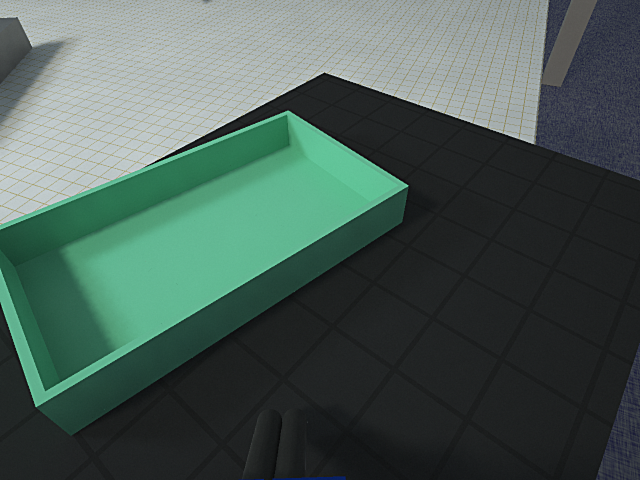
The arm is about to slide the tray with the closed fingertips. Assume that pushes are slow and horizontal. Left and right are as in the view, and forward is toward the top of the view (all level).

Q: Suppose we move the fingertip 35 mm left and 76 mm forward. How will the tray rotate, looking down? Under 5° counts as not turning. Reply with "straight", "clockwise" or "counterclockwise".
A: straight

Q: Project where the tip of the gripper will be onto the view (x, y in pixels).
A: (222, 265)

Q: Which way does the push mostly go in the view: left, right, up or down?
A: up

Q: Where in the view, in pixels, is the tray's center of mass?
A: (212, 234)

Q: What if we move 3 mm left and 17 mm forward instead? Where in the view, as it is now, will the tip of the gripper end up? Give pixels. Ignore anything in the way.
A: (277, 375)

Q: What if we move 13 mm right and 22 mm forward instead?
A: (317, 364)
